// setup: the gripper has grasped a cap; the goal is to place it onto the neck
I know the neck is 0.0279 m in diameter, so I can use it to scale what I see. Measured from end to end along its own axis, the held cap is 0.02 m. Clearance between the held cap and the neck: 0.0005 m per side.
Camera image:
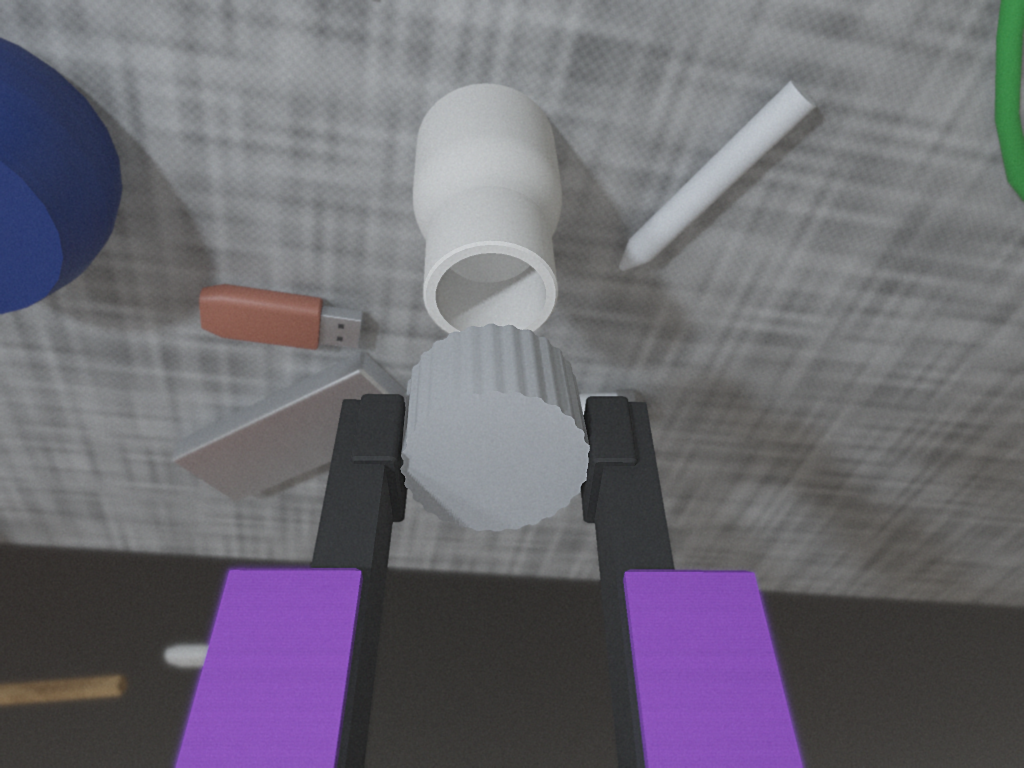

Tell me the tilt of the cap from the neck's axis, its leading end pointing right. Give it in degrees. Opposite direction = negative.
-1

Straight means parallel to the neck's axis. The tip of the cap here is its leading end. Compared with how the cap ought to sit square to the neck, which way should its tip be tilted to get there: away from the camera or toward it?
Toward it

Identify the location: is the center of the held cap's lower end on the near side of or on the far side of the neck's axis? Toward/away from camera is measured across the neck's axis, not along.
Far side

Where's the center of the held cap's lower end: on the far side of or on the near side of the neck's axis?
Far side

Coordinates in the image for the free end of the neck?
(490, 297)

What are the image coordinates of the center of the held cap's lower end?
(492, 395)

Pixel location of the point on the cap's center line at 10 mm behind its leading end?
(494, 429)

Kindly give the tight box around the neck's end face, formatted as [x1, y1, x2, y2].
[426, 245, 555, 344]

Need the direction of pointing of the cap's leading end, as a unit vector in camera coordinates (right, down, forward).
[-0.05, -0.60, 0.80]

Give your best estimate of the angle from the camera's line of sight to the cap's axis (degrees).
38

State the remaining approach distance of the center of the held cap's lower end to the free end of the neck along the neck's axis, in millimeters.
22.7 mm

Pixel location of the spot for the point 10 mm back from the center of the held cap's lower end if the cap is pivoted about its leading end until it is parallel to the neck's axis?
(493, 435)

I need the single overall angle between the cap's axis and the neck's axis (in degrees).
10
